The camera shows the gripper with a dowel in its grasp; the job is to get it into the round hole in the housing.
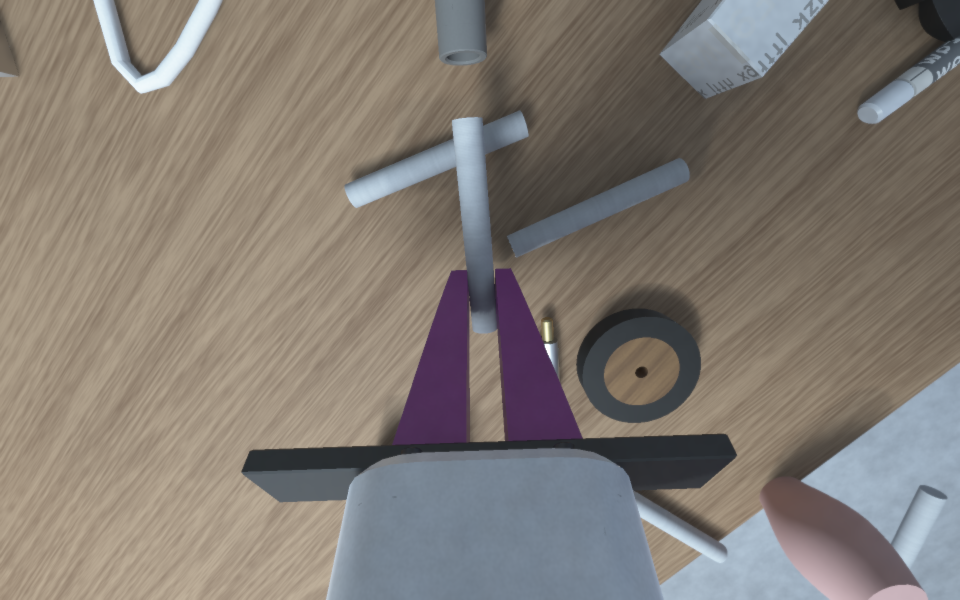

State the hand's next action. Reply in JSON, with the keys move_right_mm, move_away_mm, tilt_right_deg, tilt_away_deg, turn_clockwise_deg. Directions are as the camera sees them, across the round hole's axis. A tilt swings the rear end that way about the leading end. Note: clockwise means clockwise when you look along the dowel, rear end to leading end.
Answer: {"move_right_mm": 0.0, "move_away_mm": 9.3, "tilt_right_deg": -2, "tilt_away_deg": -3, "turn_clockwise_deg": 0}
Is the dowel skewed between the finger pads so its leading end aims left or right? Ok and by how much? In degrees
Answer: 3 degrees left
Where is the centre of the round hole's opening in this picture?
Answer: (463, 58)
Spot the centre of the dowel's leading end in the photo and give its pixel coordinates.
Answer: (467, 119)
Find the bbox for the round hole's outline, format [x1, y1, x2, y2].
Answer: [447, 53, 479, 63]
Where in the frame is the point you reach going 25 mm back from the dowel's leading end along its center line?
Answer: (473, 197)
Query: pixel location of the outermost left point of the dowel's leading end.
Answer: (451, 120)
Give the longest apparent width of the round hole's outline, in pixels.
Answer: 32
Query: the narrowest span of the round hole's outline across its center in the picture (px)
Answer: 10
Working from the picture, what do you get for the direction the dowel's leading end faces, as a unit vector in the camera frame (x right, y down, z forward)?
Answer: [-0.08, -0.94, -0.34]
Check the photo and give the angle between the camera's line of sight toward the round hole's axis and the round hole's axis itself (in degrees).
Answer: 74
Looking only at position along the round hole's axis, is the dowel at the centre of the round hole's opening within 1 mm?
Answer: no
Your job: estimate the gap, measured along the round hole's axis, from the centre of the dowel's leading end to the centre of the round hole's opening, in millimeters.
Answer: 20.3
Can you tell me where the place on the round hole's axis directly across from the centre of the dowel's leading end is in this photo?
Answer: (467, 123)
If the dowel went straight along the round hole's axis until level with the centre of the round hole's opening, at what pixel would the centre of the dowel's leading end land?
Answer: (462, 49)
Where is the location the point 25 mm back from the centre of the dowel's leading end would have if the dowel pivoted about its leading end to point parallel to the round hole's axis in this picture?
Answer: (471, 197)
